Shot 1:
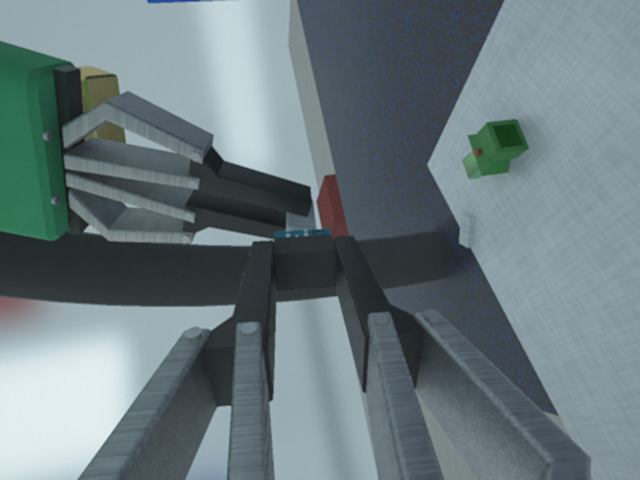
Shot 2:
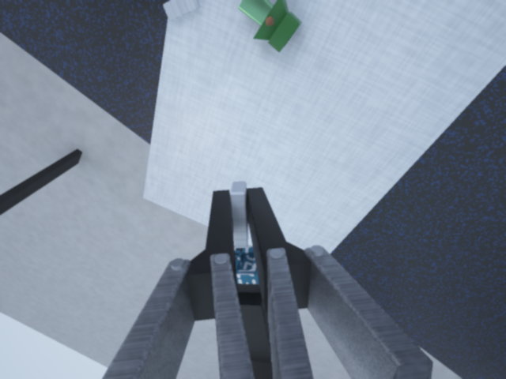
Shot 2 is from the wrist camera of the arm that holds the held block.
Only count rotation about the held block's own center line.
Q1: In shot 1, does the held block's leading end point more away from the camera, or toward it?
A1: toward
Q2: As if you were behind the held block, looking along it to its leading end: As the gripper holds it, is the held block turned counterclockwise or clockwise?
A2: clockwise
